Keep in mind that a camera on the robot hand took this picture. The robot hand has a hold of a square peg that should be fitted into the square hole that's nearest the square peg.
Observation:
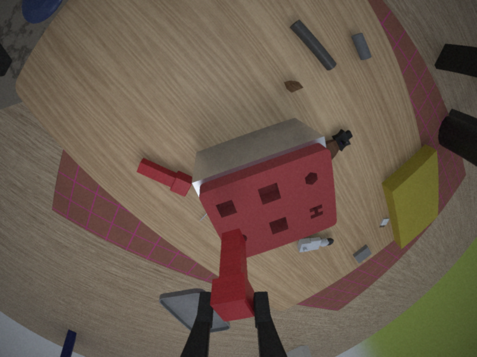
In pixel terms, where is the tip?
[233, 237]

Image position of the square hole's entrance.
[226, 209]

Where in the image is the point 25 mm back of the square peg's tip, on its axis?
[233, 261]

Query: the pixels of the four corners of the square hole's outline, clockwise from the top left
[215, 205], [231, 199], [237, 212], [221, 217]

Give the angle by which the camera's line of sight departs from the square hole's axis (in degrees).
36

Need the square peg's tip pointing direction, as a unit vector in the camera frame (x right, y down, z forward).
[0.00, -0.41, 0.91]

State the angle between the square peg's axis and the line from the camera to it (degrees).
40

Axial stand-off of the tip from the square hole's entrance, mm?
29 mm

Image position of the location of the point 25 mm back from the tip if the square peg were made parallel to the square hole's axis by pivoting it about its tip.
[237, 263]

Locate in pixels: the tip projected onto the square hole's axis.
[229, 232]

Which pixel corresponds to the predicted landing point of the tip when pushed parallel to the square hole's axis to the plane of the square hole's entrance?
[230, 213]

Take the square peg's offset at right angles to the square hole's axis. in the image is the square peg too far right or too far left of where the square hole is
too far right

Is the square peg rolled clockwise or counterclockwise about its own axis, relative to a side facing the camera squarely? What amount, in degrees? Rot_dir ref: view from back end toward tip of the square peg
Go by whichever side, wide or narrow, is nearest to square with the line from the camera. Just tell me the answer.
20° counterclockwise

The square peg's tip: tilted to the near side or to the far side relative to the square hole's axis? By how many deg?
4° to the far side

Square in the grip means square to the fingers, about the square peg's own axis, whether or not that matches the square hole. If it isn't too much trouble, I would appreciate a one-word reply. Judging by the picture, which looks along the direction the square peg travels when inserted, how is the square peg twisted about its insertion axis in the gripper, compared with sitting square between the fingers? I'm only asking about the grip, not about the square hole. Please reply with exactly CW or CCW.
CCW

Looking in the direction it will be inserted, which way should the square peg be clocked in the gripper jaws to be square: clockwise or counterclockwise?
Clockwise

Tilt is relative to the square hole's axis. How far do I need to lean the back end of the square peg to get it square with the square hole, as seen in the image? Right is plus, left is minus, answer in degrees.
6°

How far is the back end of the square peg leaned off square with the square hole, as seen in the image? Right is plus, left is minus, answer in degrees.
-6°

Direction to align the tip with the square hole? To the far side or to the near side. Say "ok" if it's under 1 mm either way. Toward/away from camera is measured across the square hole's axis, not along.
near side

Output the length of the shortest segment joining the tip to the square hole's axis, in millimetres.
6
